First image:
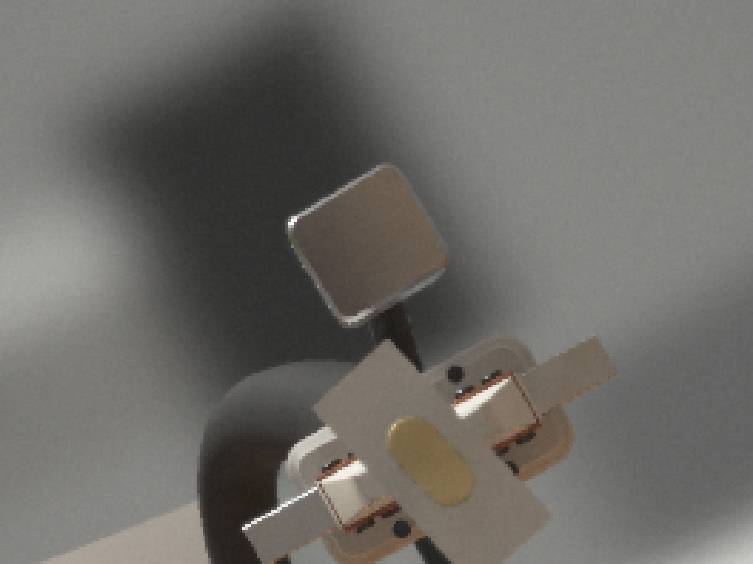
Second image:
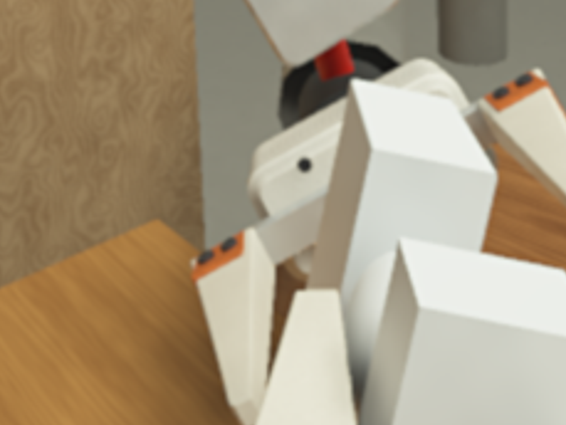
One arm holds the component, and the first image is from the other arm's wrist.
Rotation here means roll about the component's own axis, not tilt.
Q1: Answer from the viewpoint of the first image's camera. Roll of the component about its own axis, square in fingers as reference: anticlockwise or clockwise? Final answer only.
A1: Anticlockwise
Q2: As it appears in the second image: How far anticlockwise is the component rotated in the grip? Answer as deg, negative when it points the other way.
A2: -14
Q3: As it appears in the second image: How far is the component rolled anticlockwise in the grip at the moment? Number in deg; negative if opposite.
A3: -14
